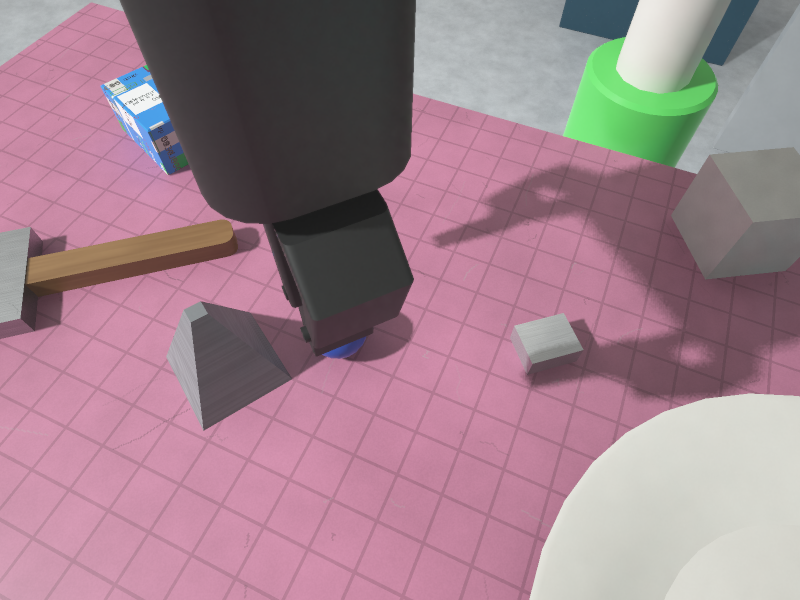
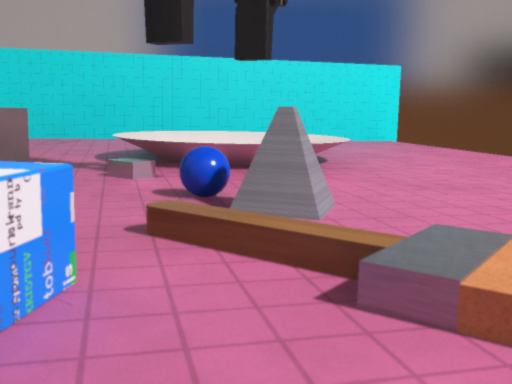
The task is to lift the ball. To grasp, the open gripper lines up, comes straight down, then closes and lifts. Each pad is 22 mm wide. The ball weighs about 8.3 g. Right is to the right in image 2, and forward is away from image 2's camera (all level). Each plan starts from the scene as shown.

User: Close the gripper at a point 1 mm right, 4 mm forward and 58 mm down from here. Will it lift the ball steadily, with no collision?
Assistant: No

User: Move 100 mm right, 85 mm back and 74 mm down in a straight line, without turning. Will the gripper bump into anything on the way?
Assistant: Yes
